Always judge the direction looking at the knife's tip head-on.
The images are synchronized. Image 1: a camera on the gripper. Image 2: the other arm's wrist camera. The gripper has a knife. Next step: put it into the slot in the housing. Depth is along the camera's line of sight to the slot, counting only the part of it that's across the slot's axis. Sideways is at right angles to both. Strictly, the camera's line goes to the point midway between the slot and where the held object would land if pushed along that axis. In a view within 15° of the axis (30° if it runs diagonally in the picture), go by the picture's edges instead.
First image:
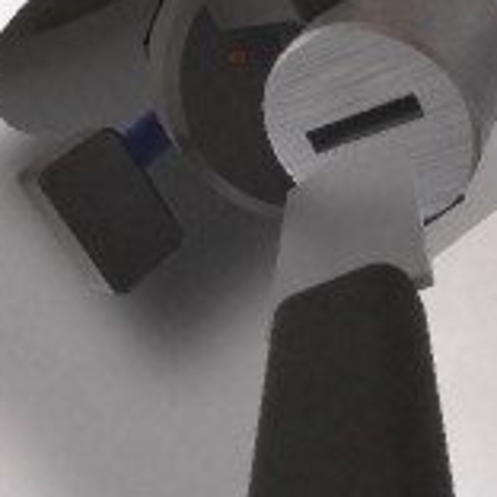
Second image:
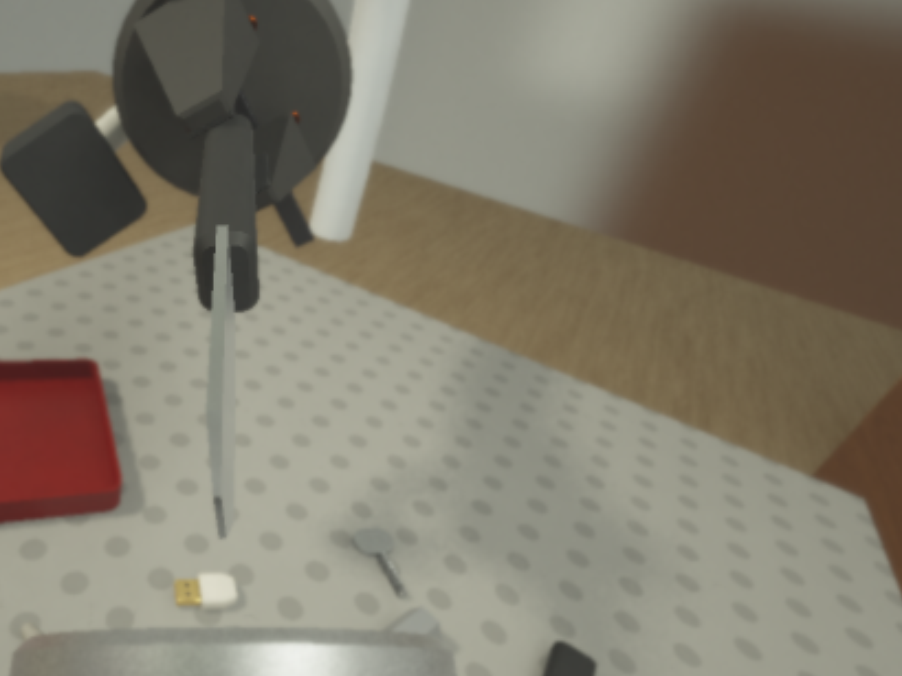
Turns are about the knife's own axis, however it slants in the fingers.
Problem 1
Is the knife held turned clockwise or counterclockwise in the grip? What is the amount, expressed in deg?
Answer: 24.2° clockwise

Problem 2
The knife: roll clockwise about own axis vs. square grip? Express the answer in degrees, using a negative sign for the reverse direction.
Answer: 24.2
